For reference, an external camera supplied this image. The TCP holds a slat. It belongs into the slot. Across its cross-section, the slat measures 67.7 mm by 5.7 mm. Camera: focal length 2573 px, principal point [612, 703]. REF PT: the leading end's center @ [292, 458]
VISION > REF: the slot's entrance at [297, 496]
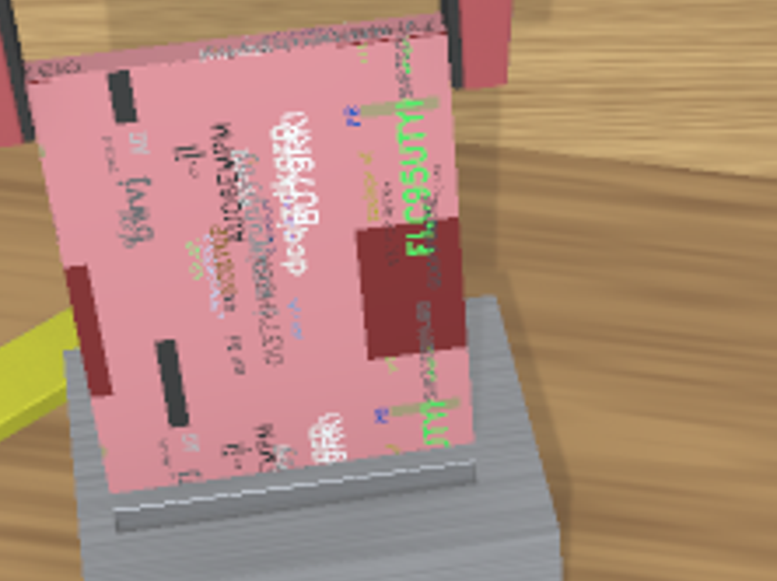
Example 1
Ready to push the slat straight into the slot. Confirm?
Yes. It's lined up and straight, so push it straight in.
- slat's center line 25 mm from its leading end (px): [277, 353]
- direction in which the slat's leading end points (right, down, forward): [0.01, 0.68, 0.73]
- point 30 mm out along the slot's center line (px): [281, 373]
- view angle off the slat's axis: 49 degrees
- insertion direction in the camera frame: [0.01, 0.68, 0.73]
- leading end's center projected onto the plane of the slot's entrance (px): [296, 496]
